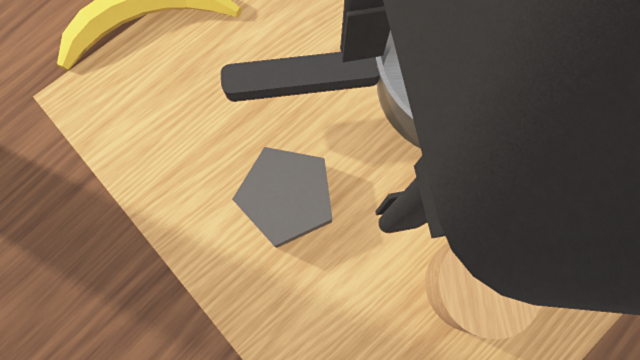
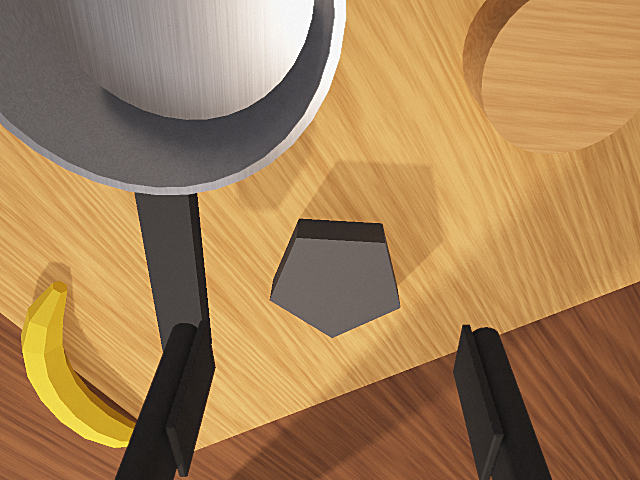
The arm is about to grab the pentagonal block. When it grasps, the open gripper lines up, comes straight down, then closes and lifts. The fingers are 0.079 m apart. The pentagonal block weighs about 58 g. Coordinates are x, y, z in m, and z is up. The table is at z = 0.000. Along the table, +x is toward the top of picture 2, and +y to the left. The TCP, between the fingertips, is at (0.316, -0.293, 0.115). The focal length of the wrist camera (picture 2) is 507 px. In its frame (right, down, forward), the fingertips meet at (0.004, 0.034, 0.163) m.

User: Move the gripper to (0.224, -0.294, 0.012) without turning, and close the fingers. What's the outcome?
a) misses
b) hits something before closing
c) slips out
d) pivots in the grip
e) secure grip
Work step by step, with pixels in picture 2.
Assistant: Open fingertips: (267, 328) and (401, 329)
Their height above the table: 0.012 m
Way in: clear.
The fingers overlap it by 0.006 m from their tips.
They meet a corner or a slope.
That's too steep for friction to hold.
Answer: c

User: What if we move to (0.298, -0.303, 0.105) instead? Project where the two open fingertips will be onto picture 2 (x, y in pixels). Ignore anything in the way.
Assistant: (251, 362) and (473, 366)

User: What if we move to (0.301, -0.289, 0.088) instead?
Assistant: (220, 321) and (427, 324)

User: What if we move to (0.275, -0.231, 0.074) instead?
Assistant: (101, 339) and (280, 341)

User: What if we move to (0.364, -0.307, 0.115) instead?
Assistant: (241, 220) and (536, 223)

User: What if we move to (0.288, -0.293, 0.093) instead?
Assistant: (231, 355) and (435, 358)

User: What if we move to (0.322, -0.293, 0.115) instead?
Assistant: (209, 330) and (460, 333)

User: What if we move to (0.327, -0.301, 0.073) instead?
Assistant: (252, 244) and (461, 246)

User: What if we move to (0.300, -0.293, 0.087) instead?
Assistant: (231, 322) and (436, 325)
